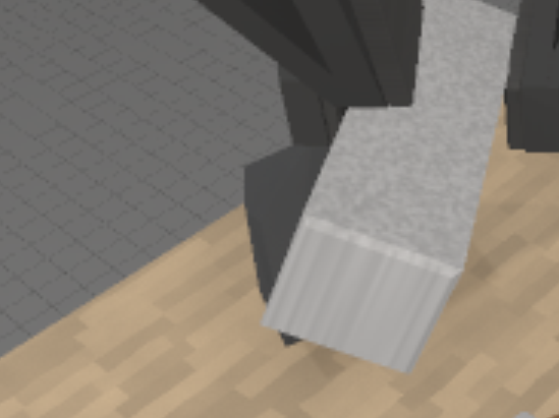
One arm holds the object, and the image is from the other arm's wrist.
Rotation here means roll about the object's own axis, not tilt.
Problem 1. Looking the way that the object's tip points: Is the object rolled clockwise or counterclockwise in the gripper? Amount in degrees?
24.0° counterclockwise
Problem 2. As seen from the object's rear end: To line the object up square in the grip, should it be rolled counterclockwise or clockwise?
clockwise
